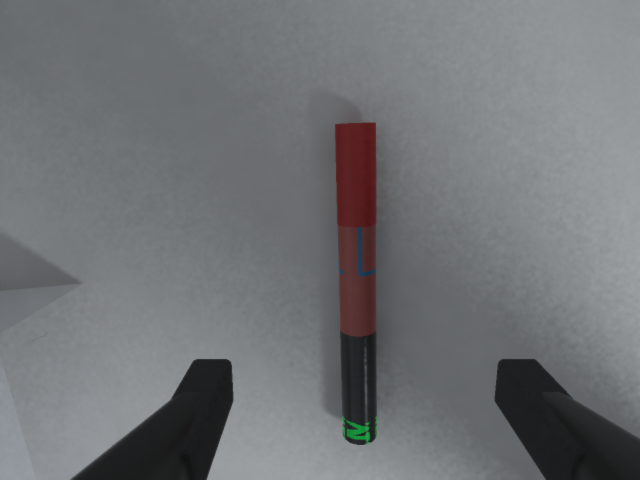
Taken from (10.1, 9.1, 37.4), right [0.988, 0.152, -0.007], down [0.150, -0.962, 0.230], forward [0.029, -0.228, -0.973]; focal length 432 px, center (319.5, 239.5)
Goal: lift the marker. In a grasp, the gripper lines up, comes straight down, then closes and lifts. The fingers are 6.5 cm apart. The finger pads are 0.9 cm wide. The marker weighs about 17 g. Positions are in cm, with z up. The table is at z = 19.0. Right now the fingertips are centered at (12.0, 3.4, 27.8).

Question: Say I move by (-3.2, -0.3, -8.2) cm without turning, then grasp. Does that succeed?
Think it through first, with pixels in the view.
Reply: Open fingertips: (197, 273) and (347, 273)
Their height above the table: 0.6 cm
Way in: a finger hits the marker at (358, 267).
Answer: No

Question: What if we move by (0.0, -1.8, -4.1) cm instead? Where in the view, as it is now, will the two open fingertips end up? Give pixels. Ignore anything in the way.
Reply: (251, 362) and (436, 362)

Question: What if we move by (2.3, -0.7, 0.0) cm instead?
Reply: (320, 417) and (577, 417)

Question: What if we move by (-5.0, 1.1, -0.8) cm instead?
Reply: (50, 298) and (303, 297)

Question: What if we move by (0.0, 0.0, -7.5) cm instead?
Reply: (269, 282) and (425, 282)
